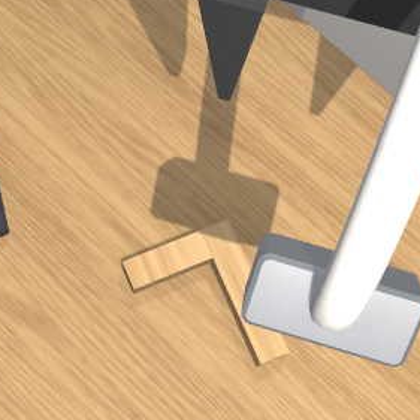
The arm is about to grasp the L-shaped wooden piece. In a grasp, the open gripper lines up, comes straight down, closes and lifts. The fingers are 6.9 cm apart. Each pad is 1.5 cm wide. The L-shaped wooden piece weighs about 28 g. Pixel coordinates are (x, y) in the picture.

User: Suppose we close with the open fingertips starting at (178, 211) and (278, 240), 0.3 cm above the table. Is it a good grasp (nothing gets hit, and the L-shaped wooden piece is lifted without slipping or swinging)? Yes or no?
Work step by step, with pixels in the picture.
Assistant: Way in: clear.
The fingers overlap it by 1.3 cm from their tips.
They meet a corner or a slope.
That's too steep for friction to hold.
Answer: No
